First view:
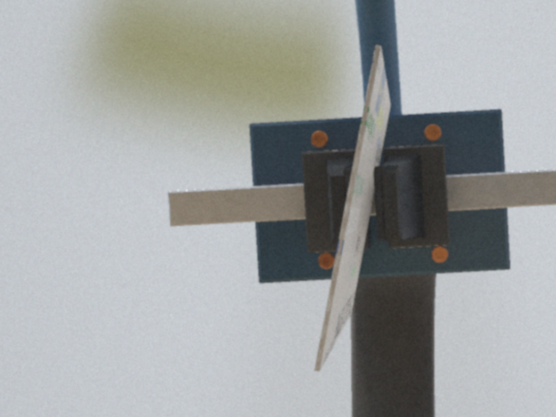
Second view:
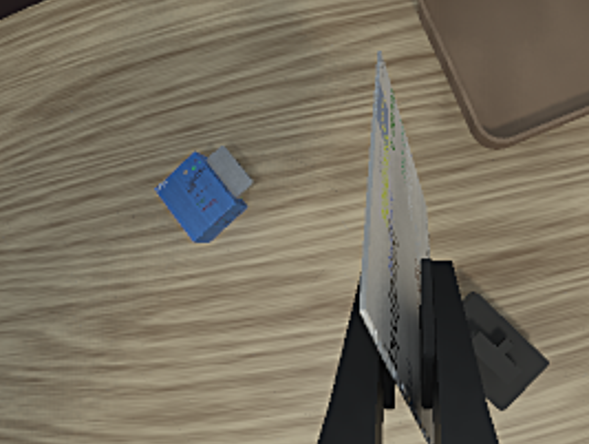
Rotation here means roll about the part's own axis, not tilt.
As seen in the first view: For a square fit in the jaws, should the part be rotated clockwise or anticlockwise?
anticlockwise
